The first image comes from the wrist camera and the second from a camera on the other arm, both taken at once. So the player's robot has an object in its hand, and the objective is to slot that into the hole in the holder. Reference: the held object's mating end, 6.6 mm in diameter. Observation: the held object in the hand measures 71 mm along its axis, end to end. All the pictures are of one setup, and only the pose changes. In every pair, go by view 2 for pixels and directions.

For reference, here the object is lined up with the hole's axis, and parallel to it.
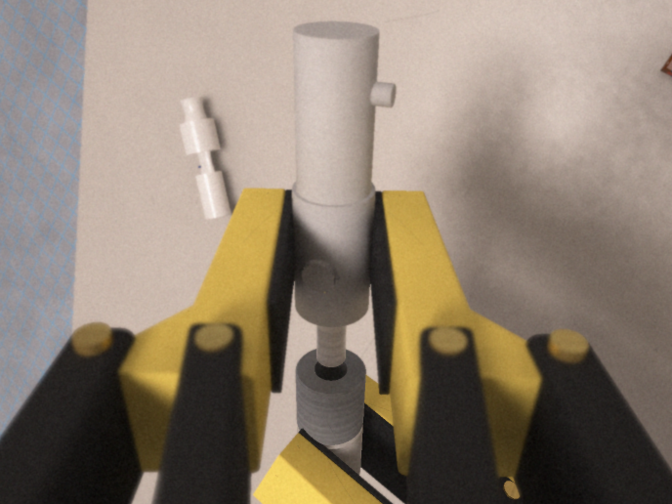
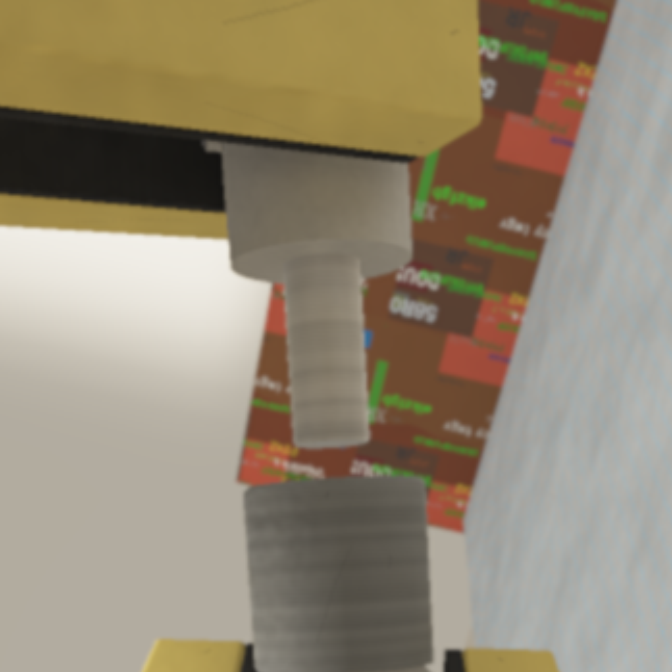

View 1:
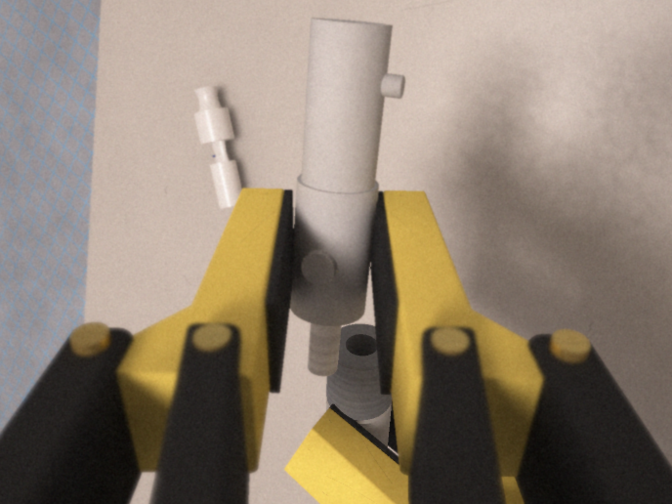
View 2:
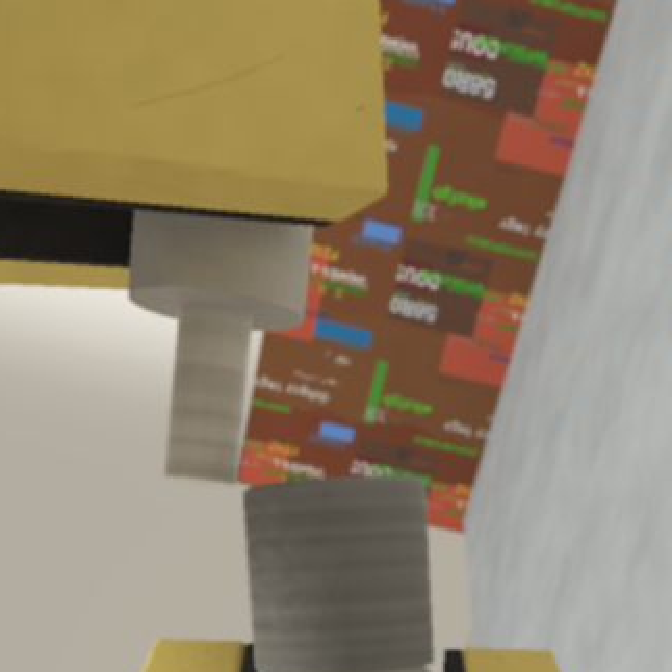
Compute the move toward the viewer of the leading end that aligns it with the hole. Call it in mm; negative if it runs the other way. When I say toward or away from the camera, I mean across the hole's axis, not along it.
4
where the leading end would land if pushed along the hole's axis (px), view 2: [201, 494]

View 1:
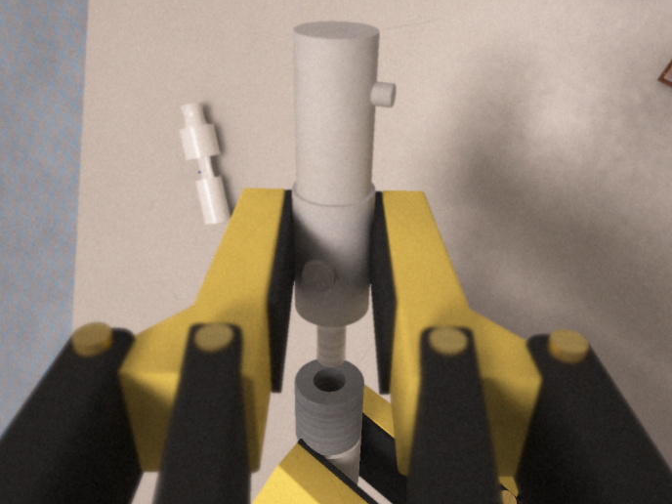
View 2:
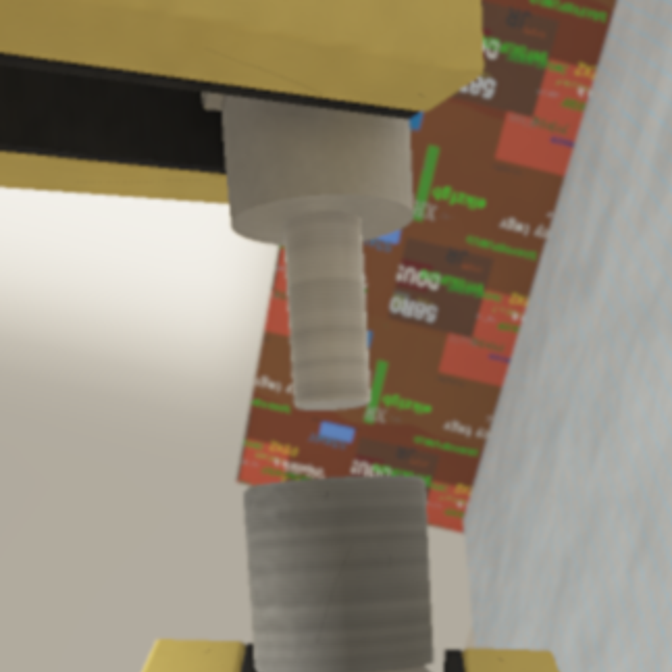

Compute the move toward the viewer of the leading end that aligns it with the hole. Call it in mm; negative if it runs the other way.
0
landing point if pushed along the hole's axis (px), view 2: [337, 483]

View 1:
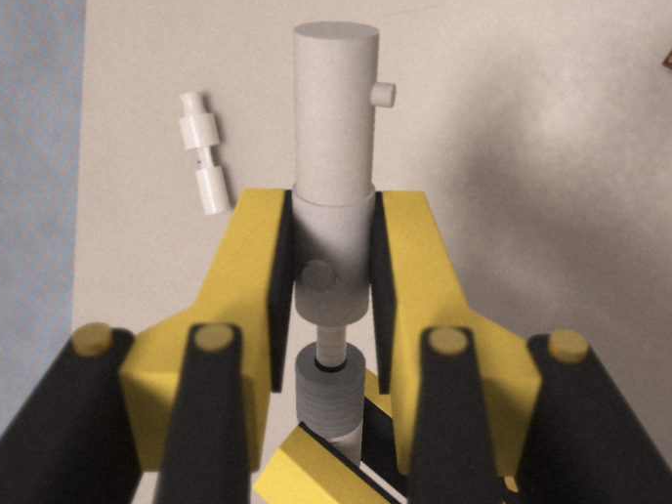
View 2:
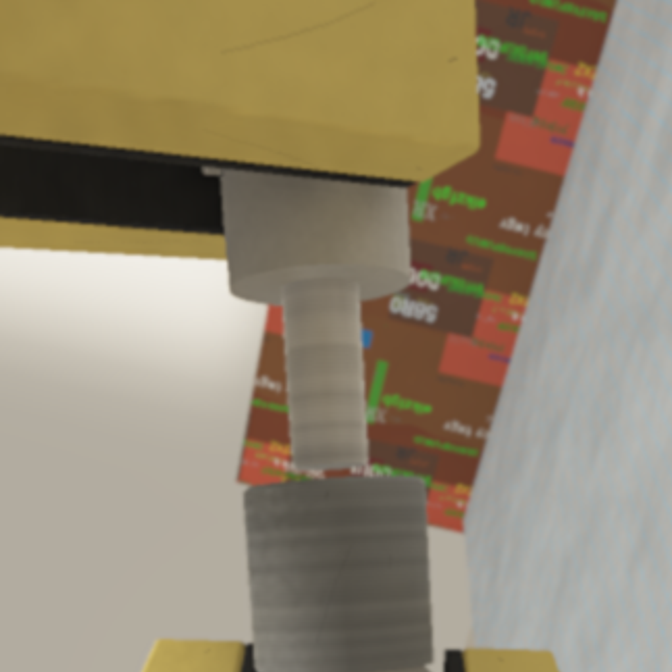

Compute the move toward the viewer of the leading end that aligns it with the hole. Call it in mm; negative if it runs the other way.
0
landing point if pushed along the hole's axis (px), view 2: [331, 483]
